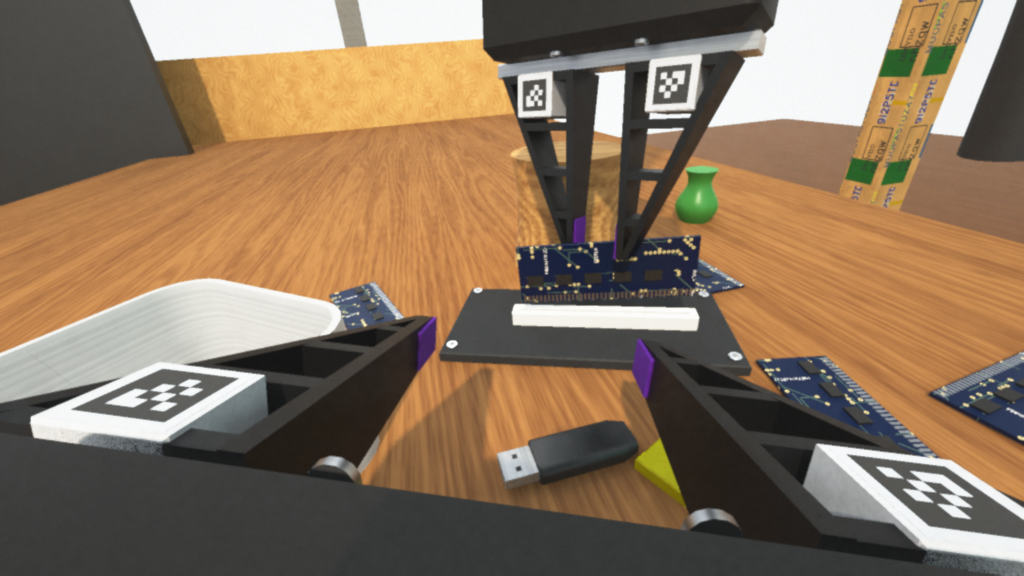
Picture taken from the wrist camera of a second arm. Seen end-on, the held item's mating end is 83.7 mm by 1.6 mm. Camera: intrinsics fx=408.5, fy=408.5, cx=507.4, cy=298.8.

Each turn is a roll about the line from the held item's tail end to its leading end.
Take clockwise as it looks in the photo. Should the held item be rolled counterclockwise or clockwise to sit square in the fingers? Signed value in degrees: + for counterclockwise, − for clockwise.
-29.5
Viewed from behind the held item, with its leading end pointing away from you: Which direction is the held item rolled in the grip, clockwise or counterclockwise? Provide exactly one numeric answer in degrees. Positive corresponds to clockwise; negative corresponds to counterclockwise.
-29.5
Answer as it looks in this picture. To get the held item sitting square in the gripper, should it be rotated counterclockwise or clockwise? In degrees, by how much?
Clockwise, 29.5°
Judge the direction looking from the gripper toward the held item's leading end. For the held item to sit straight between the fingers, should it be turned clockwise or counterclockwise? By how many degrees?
Clockwise, 29.5°
